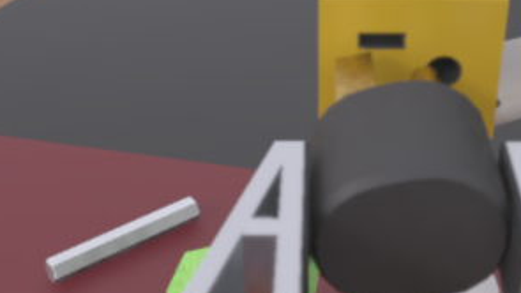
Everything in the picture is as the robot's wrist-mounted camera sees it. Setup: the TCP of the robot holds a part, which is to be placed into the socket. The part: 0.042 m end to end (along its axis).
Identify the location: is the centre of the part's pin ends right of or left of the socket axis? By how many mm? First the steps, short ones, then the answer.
Tip at (390, 82), socket at (409, 71)
Gap along the axis ≈ 1.7 mm
Pushed straight in, it lands at (389, 77)
Its miss has a component of 20.6 px left
Scale that way ≈ 5.73 px/mm
Offset = 20.6 / 5.73 = 3.6 mm
=> 3.6 mm left
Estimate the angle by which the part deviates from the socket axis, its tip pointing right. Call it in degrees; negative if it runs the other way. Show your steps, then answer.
Tip at (390, 82)
30 mm back along its center line: (404, 190)
If it were straight, that would be at (402, 198)
The difference has a component of 2.8 px right
At about 6.84 px/mm, that's 2.8 / 6.84 = 0.4 mm
Its back end leans asin(0.4 / 30) = 1° that way, so its tip points left
=> -1
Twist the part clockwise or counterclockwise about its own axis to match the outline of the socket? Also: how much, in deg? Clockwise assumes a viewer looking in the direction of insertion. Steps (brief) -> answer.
Across its tip, its midline runs from (344, 91) to (436, 73)
Matched to the socket, that would run from (343, 82) to (437, 82)
So it's rolled about 13° counterclockwise
=> 13° clockwise
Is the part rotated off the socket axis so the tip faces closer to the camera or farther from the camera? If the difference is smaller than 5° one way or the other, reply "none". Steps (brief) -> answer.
If it were straight, the part would be seen about 35° from end-on
It's seen about 32° from end-on
Its back end leans 35 - 32 = 3° closer to the camera, so its tip points farther from the camera
=> none
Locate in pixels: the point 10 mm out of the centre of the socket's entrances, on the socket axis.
(414, 105)
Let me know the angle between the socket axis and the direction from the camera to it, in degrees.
34
